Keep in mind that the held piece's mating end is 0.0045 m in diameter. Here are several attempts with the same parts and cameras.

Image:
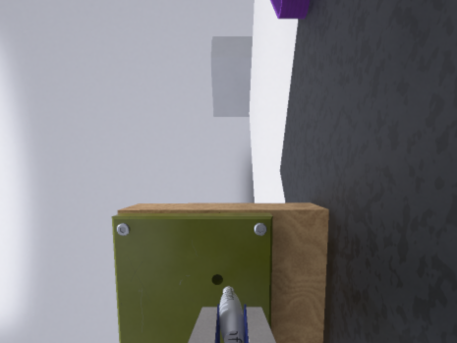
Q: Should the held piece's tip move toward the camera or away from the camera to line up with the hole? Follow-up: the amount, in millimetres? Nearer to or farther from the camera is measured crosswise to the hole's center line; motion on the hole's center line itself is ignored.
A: Toward, 1 mm
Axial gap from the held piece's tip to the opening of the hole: 12 mm

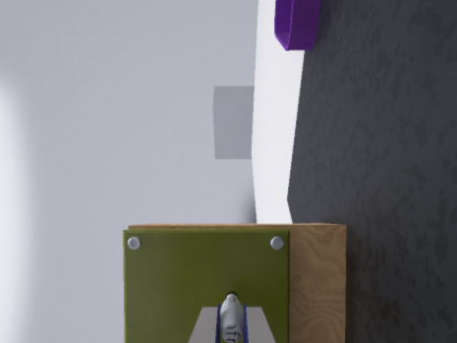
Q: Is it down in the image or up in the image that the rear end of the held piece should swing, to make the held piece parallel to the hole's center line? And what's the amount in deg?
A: 0°
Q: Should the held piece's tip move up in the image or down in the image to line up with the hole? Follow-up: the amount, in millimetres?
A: 0 mm
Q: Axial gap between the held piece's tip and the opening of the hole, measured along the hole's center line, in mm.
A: Unclear when looking along the axis: roughly 0 to 15 mm. A look from the side would help.

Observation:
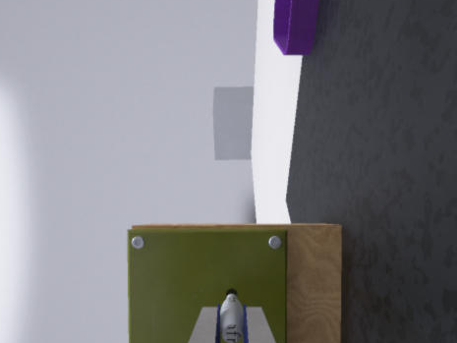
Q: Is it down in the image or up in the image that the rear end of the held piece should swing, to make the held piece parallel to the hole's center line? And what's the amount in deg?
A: 0°
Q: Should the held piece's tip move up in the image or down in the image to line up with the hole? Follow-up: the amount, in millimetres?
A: 0 mm
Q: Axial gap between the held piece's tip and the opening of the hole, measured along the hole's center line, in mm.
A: Unclear when looking along the axis: roughly 5 to 21 mm. A look from the side would help.

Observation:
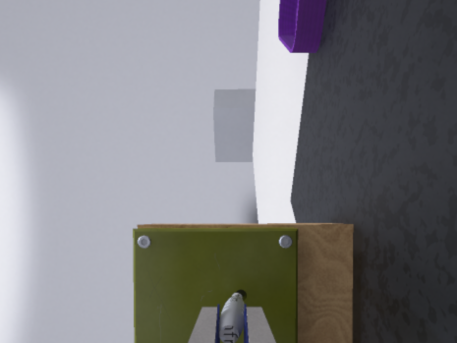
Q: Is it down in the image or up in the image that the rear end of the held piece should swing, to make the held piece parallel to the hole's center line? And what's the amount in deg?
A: Up, 2°
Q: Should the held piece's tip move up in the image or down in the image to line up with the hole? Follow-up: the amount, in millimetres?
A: 0 mm
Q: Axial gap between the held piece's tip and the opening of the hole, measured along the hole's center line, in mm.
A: Unclear when looking along the axis: roughly 1 to 16 mm. A look from the side would help.

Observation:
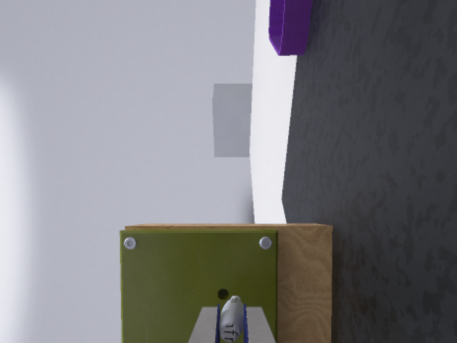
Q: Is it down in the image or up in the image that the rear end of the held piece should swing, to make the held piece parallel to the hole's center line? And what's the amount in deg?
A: Down, 2°
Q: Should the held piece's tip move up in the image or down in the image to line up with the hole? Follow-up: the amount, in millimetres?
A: 0 mm
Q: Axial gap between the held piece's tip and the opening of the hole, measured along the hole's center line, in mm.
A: Unclear when looking along the axis: roughly 7 to 23 mm. A look from the side would help.

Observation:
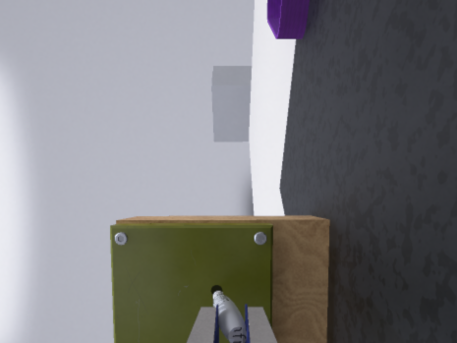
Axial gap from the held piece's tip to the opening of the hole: 8 mm

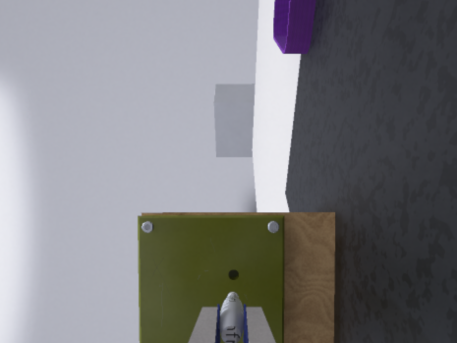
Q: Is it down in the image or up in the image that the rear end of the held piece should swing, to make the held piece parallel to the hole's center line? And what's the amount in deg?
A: Up, 1°
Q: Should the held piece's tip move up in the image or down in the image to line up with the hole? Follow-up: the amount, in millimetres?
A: Up, 5 mm
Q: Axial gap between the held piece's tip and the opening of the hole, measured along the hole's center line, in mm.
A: Unclear when looking along the axis: roughly 18 to 36 mm. A look from the side would help.

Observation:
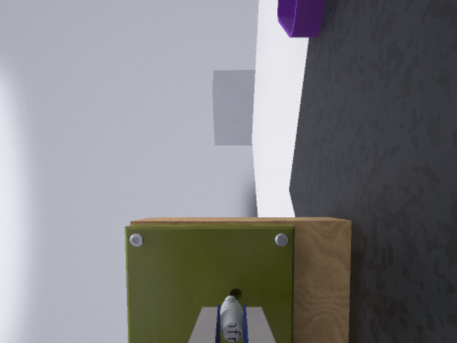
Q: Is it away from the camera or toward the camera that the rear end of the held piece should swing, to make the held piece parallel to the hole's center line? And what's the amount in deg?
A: Away, 4°
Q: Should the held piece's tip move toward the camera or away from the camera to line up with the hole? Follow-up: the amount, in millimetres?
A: Toward, 2 mm
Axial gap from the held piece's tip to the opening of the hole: 2 mm
